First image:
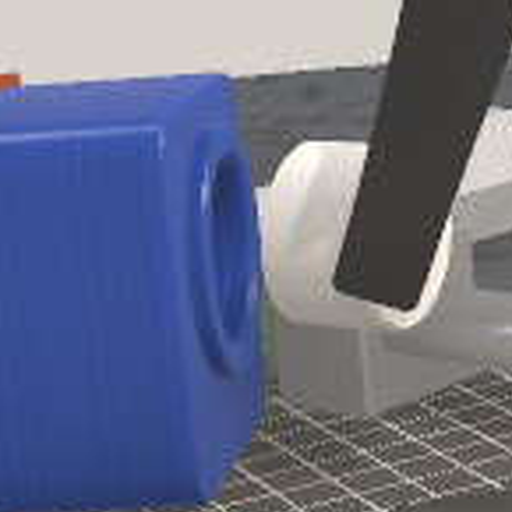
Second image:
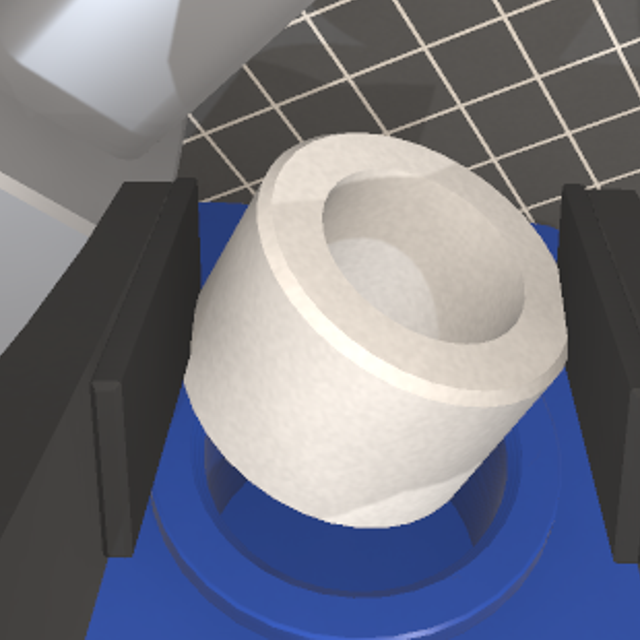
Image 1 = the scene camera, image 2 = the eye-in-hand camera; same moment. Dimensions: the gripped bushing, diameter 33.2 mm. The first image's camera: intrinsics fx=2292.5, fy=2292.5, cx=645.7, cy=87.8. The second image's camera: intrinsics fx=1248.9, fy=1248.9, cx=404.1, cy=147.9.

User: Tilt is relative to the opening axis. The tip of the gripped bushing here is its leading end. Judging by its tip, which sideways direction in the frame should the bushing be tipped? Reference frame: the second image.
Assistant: Right
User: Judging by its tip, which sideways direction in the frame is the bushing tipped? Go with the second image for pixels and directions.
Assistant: Left
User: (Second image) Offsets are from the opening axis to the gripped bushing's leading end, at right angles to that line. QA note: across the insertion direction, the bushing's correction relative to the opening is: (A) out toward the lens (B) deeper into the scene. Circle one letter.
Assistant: B
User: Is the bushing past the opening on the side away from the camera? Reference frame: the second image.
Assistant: No
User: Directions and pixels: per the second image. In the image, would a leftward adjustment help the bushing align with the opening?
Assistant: No
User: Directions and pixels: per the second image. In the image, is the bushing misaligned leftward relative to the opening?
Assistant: Yes
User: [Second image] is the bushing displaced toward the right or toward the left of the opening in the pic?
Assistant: toward the left
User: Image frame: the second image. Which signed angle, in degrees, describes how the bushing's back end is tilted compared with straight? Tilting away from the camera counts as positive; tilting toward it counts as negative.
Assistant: +5.0°
